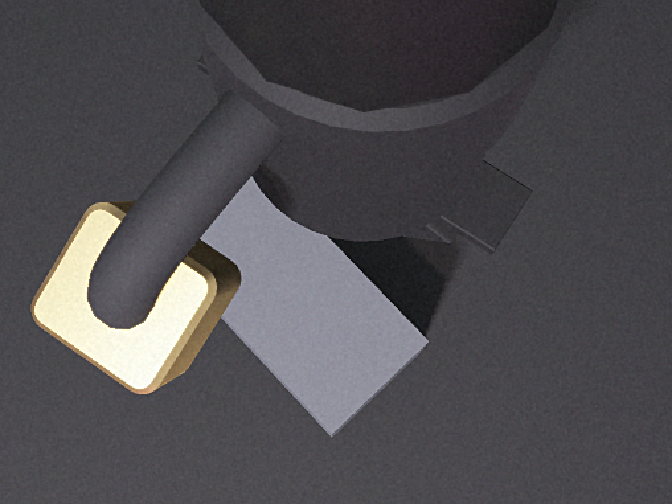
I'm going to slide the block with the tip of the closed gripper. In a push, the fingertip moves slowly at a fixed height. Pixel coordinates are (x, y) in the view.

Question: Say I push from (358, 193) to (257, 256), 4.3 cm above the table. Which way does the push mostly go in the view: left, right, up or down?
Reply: left

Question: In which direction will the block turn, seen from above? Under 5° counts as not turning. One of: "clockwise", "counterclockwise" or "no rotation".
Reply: counterclockwise
